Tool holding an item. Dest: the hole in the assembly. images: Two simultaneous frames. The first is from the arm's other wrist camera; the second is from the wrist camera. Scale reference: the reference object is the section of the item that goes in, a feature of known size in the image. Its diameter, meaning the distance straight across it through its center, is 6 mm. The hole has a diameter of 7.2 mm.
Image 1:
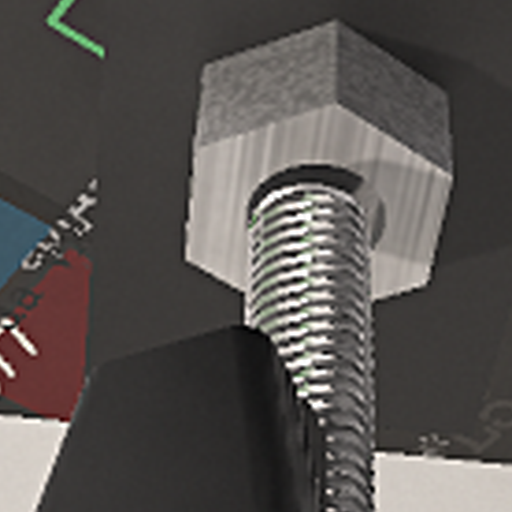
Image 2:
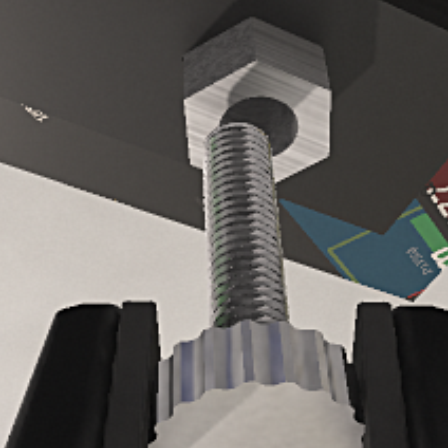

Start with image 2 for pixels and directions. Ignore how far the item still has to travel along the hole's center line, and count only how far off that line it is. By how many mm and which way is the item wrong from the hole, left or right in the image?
2 mm left

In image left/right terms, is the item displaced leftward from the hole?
Yes

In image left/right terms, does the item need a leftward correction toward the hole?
No

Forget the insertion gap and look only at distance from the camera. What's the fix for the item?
Move it away from the camera.
